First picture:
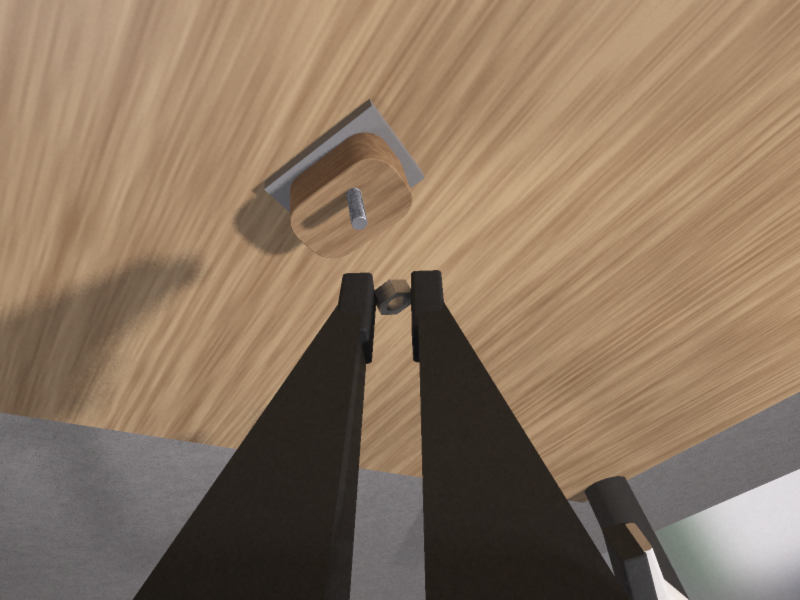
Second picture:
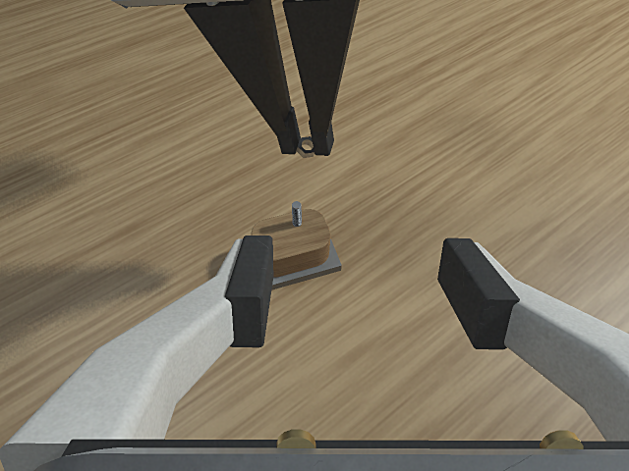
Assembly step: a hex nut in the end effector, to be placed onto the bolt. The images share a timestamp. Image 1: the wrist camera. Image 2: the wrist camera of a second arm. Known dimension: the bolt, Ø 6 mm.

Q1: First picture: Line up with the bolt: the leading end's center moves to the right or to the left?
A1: left
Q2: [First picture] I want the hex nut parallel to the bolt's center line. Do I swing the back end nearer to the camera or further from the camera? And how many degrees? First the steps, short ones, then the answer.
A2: Leading end at (389, 290)
10 mm back along its center line: (404, 317)
If it were straight, that would be at (395, 315)
The difference has a component of 5.1 px further from the camera
At about 2.48 px/mm, that's 5.1 / 2.48 = 2.1 mm
Its back end leans asin(2.1 / 10) = 12° that way, so its leading end points nearer to the camera
Answer: nearer, 12°
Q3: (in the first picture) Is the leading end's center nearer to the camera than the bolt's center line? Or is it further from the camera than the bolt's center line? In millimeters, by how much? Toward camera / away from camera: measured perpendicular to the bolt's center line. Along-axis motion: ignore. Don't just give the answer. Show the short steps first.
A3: The first picture: leading end at (389, 290), bolt at (359, 223)
The second picture: leading end at (305, 149), bolt at (296, 204)
Let g be the gap along the axis, d the offset away from the first picture's camera, and s the offset to the right in the first picture
s ≈ 5.0 mm
In the first picture it looks 19.6 mm out along the axis: 0.58 g + 0.81 d - 0.02 s = 19.6
In the second picture it looks 29.3 mm out along the axis: 0.6 g - 0.78 d - 0.17 s = 29.3
Solving: g = 42.4 mm, d = -6.0 mm
Answer: nearer, 6.0 mm
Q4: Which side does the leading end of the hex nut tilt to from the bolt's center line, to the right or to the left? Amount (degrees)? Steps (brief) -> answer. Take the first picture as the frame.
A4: Leading end at (389, 290)
10 mm back along its center line: (404, 317)
If it were straight, that would be at (395, 315)
The difference has a component of 8.3 px to the right
At about 3.71 px/mm, that's 8.3 / 3.71 = 2.2 mm
Its back end leans asin(2.2 / 10) = 13° that way, so its leading end points to the left
Answer: left, 13°
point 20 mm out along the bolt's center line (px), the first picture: (366, 259)
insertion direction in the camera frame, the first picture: [-0.17, -0.70, 0.69]
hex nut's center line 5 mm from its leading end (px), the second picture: (307, 145)
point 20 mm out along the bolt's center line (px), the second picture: (295, 183)
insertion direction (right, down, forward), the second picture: [-0.01, 0.55, 0.84]
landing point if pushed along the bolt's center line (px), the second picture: (306, 198)
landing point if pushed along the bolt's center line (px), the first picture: (370, 207)
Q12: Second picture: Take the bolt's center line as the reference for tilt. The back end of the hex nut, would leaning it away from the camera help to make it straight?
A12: Yes
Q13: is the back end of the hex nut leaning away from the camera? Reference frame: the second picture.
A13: no
